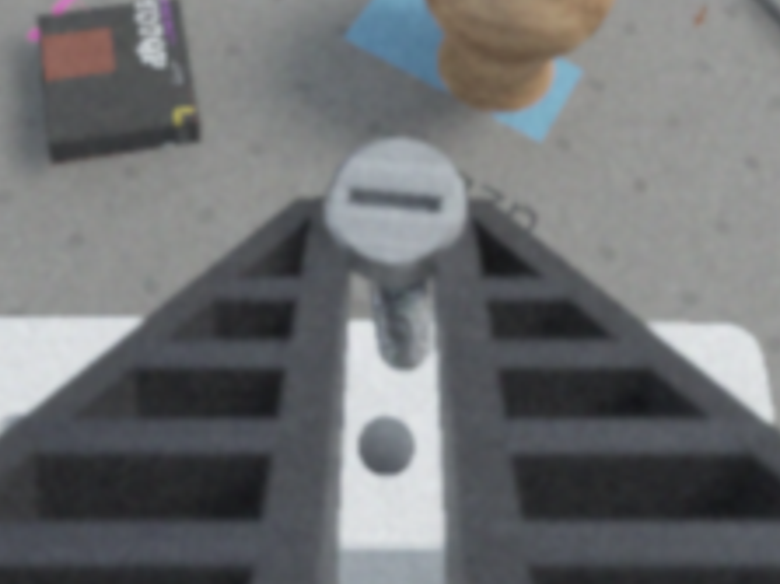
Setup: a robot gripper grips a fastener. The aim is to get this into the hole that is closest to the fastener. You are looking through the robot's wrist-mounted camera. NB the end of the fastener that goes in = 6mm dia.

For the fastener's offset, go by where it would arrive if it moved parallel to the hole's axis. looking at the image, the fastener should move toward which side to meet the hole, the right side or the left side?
the right side

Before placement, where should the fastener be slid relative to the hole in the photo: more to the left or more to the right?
It should be slid more to the right.

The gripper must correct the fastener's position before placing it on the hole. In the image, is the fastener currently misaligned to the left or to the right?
To the left

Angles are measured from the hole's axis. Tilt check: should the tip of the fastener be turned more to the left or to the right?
left

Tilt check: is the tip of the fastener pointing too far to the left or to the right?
right

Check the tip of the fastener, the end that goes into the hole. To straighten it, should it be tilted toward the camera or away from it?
Toward the camera

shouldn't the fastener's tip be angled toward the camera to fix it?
yes

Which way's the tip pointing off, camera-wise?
Away from the camera.
